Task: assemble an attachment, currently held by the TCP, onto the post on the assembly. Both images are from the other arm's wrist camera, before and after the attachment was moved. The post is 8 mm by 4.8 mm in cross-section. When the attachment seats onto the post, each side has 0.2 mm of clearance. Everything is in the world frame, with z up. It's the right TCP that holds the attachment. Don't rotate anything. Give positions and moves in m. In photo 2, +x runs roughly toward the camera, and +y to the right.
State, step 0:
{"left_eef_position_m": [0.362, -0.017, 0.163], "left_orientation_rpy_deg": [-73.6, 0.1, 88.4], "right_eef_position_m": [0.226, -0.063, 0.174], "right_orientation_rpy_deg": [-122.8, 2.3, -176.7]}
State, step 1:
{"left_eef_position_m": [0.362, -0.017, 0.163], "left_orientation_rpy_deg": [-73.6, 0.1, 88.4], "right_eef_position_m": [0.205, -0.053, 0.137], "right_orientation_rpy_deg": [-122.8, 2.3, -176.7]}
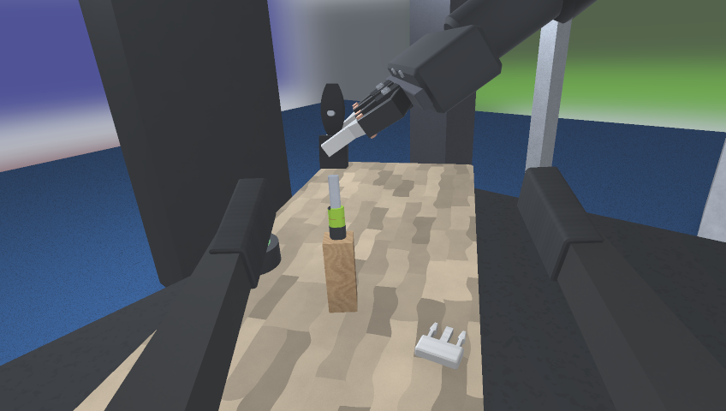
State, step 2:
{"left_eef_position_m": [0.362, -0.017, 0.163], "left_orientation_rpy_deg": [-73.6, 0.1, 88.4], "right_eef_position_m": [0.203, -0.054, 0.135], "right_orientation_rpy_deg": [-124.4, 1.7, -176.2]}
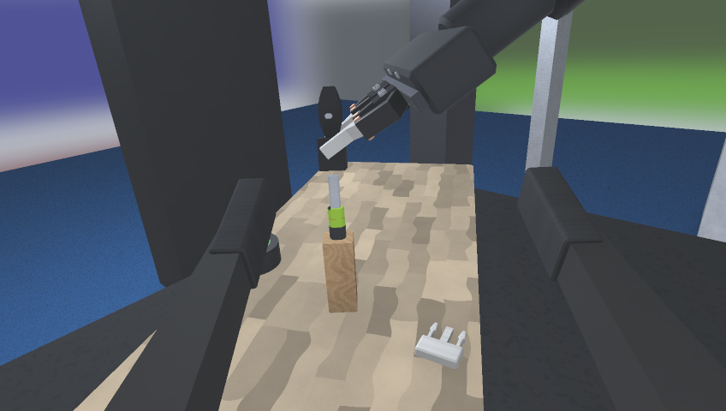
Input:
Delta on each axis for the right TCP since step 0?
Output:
[-0.023, 0.009, -0.039]
